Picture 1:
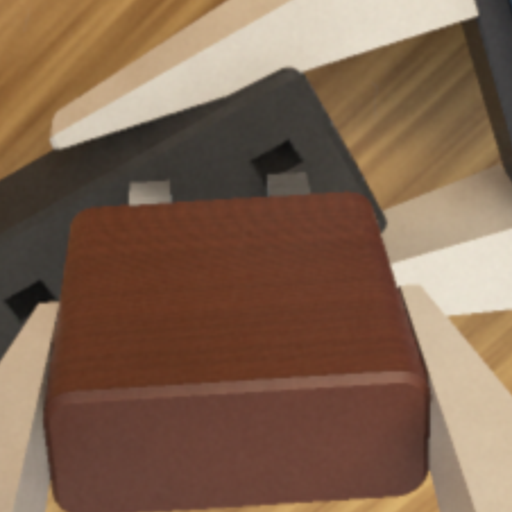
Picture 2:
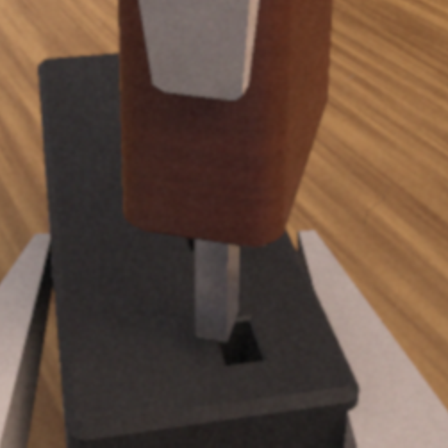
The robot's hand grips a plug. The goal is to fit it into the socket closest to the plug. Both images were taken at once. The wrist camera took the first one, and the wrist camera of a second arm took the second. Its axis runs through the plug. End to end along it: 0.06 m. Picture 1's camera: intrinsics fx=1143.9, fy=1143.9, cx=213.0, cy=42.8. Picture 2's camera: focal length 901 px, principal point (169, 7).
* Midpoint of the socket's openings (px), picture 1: (219, 195)
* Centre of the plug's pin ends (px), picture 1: (218, 186)
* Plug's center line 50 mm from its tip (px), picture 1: (235, 392)
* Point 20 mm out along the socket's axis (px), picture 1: (236, 259)
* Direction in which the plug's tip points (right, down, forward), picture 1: [-0.04, -0.39, 0.92]
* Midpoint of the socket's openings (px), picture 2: (219, 281)
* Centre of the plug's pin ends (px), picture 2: (236, 276)
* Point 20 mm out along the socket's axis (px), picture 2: (221, 157)
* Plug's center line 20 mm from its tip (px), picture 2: (238, 143)
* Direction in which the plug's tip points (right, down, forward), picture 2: [0.01, 0.95, 0.31]
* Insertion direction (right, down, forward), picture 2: [0.00, 0.92, 0.40]
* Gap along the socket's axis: 1 mm
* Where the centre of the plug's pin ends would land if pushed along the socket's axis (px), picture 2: (236, 284)
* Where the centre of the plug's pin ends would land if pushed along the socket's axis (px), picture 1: (217, 182)
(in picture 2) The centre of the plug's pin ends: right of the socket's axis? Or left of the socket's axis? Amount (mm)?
Right, 2 mm
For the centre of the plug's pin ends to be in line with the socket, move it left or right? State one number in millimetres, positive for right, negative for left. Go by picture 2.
-2
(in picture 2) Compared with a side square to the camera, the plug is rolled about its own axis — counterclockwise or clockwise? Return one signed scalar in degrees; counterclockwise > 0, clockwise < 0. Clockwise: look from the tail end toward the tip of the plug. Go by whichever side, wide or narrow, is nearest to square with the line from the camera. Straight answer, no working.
-12
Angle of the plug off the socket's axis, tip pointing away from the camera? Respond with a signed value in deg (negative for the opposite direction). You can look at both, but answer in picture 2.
-5
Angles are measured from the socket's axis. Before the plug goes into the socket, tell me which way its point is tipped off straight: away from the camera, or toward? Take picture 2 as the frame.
Toward
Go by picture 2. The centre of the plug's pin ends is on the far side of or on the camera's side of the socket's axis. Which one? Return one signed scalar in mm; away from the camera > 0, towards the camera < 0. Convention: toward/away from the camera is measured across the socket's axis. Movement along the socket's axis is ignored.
0
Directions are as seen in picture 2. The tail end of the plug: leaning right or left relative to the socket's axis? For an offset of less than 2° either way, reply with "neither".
neither
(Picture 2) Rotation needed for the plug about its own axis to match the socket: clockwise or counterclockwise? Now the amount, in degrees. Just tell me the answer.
Counterclockwise, 26°
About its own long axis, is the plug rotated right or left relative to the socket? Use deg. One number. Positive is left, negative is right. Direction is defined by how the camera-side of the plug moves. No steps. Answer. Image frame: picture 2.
26
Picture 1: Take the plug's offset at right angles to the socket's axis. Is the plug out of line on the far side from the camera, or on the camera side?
On the camera side, 2 mm.
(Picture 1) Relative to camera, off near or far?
Near
